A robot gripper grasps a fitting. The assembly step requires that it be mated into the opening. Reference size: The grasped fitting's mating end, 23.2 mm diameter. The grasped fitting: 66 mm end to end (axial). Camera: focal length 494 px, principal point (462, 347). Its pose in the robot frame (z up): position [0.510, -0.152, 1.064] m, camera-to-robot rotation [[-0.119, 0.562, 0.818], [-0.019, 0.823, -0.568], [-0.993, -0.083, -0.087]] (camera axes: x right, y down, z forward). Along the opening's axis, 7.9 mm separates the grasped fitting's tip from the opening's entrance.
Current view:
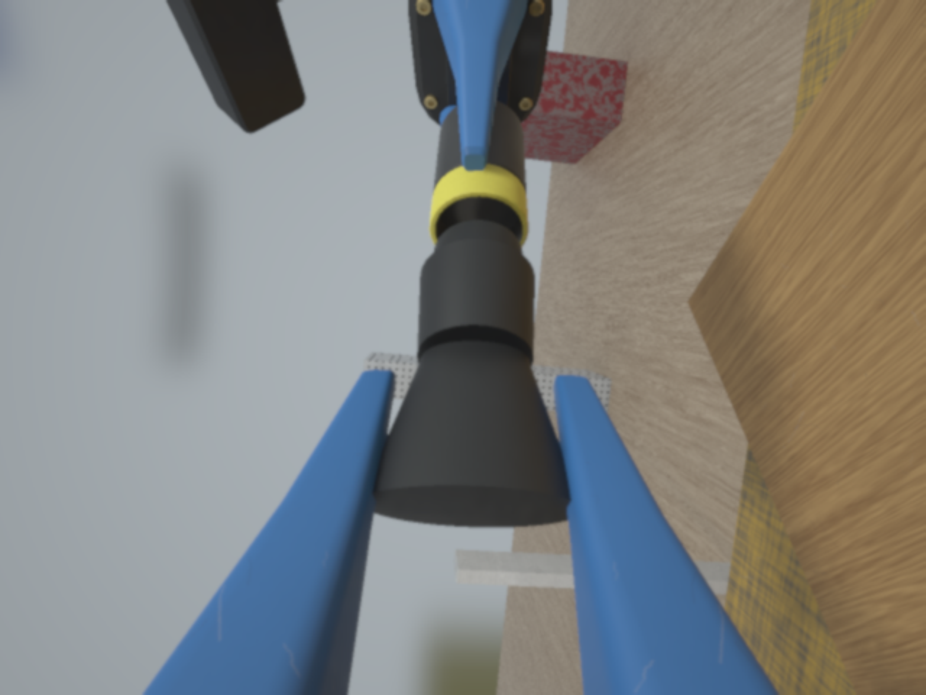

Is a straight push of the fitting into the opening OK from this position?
Yes. It's lined up and straight, so push it straight in.
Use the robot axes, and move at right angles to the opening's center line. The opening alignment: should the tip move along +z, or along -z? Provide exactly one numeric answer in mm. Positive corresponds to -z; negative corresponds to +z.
0.0
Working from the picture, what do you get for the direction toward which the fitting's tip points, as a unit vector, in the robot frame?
[0.00, -1.00, -0.02]
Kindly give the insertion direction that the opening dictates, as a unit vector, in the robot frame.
[0.00, -1.00, -0.02]
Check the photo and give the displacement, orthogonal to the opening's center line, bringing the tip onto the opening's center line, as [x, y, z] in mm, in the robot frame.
[0.0, 0.0, 0.0]
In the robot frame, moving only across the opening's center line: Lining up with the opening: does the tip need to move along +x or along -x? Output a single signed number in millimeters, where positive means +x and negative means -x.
0.0
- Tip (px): (478, 253)
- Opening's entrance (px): (478, 232)
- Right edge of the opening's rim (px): (523, 233)
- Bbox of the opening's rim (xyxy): [434, 196, 523, 263]
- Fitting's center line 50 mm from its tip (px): (473, 427)
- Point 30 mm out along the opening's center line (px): (476, 319)
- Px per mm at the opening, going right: 3.7
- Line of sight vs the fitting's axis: 44°
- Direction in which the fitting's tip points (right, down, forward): [0.04, -0.82, 0.57]
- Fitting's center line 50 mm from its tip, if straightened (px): (473, 427)
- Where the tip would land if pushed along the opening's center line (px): (478, 232)
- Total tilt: 0°
